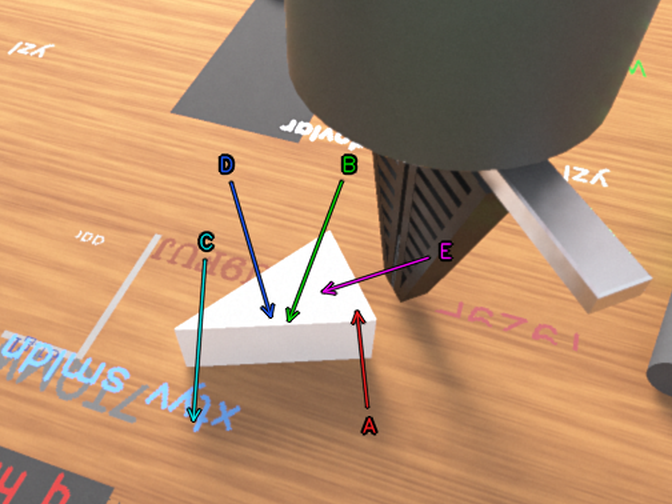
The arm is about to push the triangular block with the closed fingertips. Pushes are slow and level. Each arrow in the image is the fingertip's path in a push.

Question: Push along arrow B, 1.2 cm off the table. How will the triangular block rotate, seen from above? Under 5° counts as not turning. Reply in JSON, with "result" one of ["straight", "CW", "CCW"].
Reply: {"result": "CW"}
